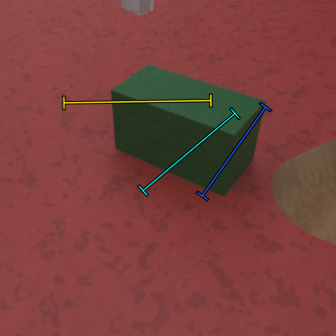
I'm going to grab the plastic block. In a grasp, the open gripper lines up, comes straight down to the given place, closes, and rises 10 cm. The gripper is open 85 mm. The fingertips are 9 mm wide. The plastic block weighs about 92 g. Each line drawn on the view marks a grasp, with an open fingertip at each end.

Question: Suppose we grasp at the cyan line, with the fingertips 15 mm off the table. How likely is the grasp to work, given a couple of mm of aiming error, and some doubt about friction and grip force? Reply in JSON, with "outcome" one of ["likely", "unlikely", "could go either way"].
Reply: {"outcome": "likely"}
